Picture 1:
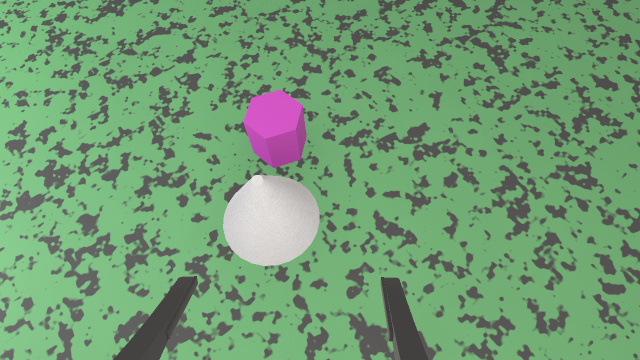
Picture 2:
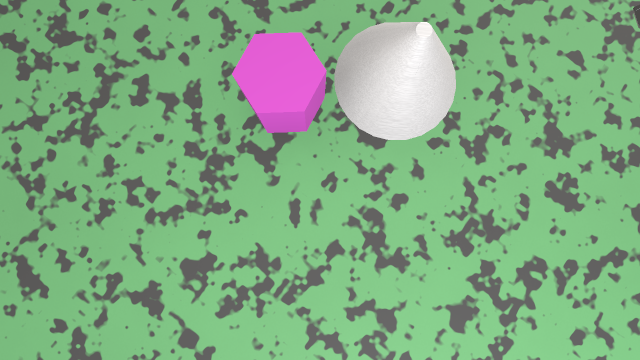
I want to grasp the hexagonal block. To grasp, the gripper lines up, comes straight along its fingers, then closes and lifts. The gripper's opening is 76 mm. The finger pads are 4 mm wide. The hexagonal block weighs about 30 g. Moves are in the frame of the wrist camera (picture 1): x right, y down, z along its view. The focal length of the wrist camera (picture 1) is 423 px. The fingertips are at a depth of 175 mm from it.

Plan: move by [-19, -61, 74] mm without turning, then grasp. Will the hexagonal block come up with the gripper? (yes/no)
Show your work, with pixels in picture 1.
Open fingertips: [202, 146] and [330, 145]
Their height above the table: 36 mm
Way in: clear.
Between the pads: nothing. They close 6 mm short of it.
Answer: no
